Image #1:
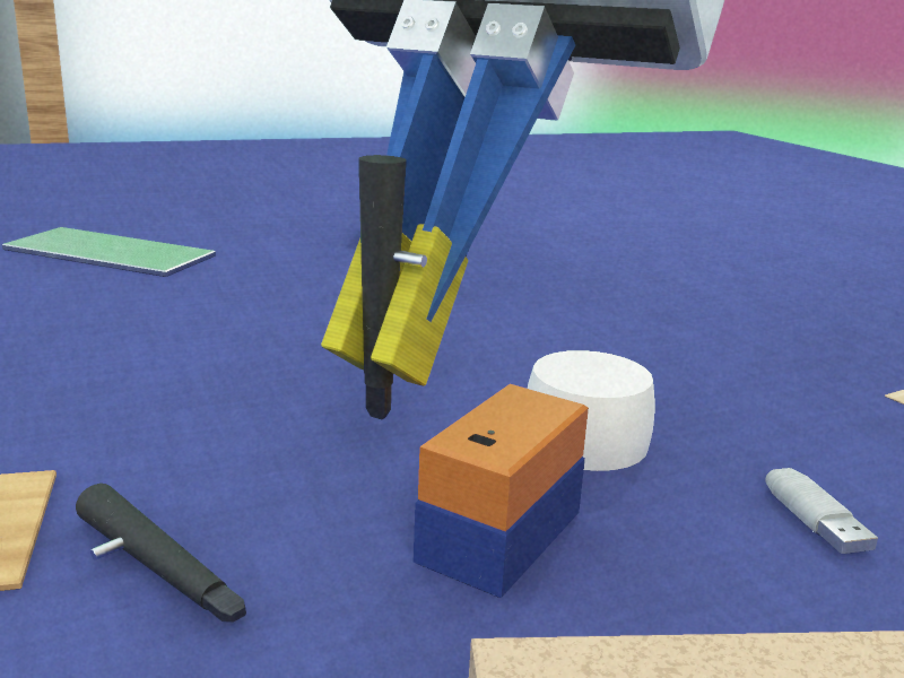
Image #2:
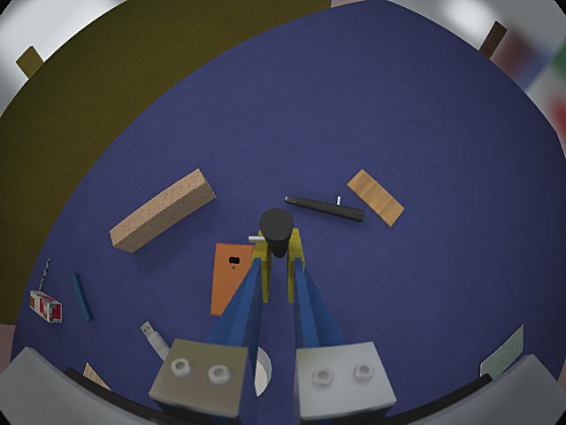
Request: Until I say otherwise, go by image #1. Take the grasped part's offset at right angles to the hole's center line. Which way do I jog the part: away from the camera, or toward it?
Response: toward
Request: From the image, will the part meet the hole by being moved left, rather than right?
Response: No
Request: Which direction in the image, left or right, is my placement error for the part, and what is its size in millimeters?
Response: Left, 29.0 mm
